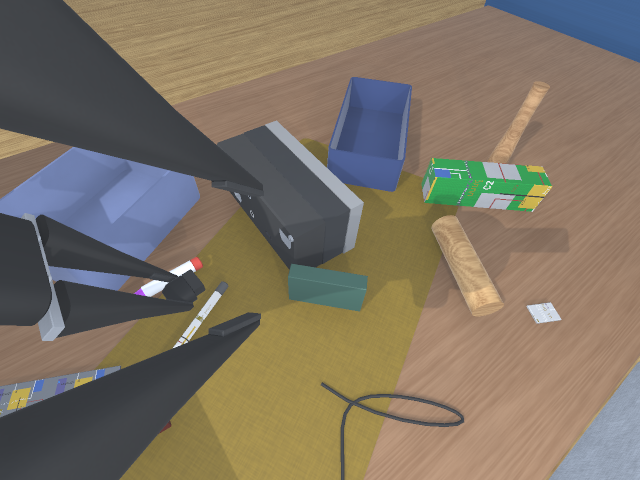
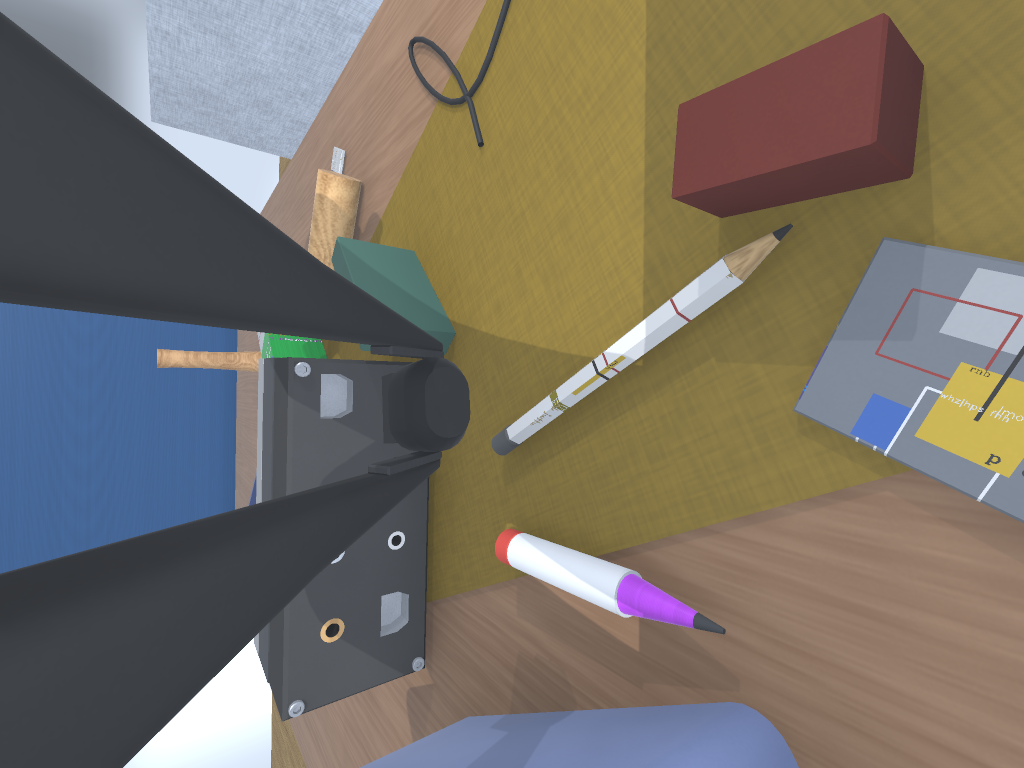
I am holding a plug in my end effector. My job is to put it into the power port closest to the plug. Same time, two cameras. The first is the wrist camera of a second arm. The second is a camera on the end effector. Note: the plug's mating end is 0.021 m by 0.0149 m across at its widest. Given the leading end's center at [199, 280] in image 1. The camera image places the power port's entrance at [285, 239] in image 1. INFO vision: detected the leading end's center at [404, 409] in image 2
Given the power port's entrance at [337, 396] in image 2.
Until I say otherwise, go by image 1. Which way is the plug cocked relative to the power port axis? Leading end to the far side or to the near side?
Far side
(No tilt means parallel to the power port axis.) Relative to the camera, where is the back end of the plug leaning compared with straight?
Toward the camera
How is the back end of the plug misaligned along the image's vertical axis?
Tilted down
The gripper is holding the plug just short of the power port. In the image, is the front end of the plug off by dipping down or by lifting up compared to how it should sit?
up
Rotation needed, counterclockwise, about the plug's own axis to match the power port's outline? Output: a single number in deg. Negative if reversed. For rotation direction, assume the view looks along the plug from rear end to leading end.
0
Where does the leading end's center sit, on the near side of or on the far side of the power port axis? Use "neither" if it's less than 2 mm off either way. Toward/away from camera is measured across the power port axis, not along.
Near side
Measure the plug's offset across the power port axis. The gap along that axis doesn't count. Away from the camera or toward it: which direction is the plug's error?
Toward the camera.
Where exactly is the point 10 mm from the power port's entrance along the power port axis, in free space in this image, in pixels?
[276, 244]
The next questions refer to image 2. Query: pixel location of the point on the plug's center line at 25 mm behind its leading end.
[439, 403]
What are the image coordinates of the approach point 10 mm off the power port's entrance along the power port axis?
[343, 397]
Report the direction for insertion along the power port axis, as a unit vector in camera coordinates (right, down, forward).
[-0.59, -0.02, 0.81]
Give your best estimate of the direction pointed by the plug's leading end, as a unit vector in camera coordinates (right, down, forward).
[-0.58, 0.11, 0.81]
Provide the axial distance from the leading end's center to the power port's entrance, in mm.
90.2 mm
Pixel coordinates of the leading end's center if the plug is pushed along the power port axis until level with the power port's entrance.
[327, 396]
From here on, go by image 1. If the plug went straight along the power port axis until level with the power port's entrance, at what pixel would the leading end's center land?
[285, 236]
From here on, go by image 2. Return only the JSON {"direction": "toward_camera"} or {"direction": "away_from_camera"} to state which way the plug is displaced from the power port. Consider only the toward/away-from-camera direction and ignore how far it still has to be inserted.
{"direction": "toward_camera"}
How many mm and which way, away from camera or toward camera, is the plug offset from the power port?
4.6 mm toward the camera.
